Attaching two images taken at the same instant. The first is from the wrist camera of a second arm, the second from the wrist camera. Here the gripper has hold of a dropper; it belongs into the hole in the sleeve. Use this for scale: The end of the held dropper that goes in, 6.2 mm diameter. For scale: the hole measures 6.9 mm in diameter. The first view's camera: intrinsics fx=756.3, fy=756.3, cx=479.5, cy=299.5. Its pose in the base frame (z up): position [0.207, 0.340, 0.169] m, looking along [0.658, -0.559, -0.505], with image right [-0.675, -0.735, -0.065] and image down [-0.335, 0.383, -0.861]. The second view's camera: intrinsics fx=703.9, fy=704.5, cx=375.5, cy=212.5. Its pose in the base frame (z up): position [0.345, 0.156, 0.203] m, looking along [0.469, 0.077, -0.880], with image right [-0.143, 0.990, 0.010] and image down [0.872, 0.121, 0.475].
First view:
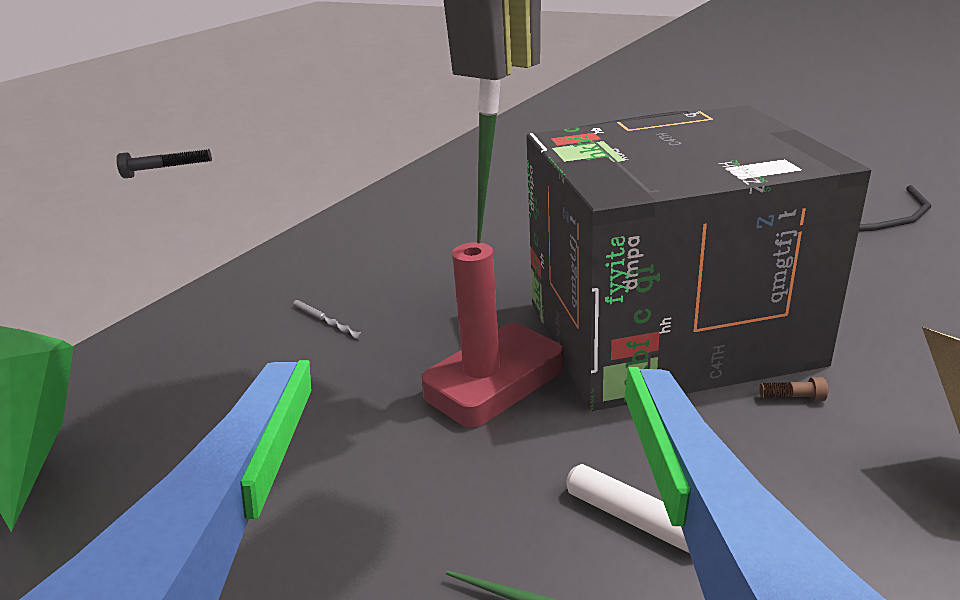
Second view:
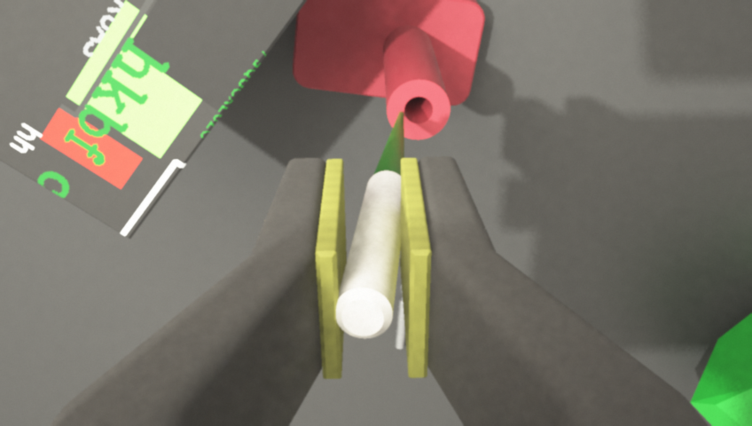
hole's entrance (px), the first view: (472, 251)
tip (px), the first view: (478, 242)
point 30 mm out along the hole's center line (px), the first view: (466, 176)
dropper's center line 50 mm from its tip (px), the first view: (488, 111)
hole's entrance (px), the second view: (418, 110)
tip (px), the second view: (401, 113)
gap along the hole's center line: 2 mm
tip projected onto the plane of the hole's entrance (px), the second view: (401, 111)
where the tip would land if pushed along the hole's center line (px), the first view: (479, 247)
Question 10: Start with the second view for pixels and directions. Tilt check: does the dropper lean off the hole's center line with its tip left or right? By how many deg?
right, 4.4°
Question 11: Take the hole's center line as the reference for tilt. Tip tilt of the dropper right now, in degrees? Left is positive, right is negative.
-4.4°
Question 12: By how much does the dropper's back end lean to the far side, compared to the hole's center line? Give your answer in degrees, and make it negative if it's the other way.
-6.1
